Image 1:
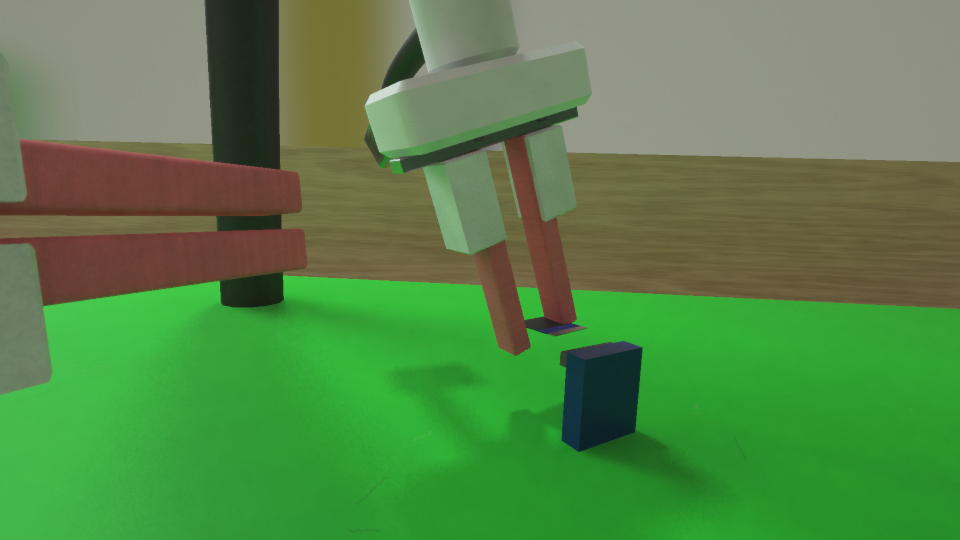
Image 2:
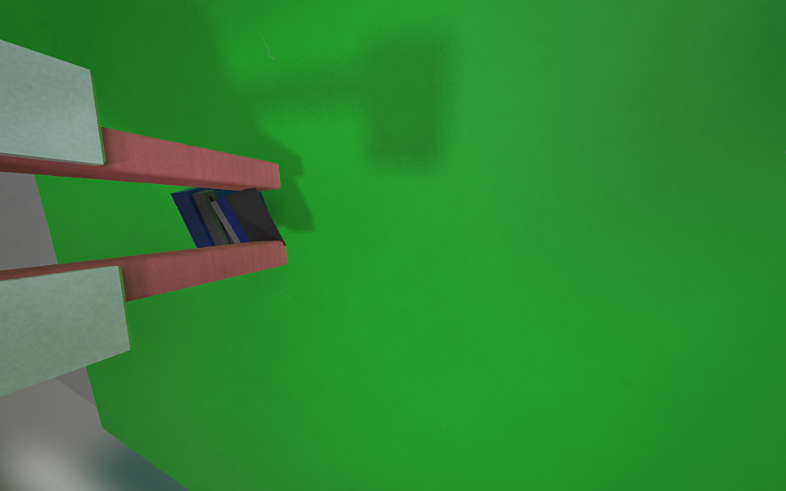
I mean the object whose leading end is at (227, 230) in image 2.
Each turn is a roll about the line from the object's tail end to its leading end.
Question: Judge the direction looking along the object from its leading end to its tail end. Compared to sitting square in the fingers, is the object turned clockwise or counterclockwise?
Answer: clockwise
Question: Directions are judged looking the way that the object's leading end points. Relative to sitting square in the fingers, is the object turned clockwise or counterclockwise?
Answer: counterclockwise
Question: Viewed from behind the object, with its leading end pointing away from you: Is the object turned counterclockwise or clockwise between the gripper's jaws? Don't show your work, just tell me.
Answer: counterclockwise
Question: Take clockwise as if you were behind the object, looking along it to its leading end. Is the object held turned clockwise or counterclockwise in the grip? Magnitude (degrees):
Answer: 21° counterclockwise
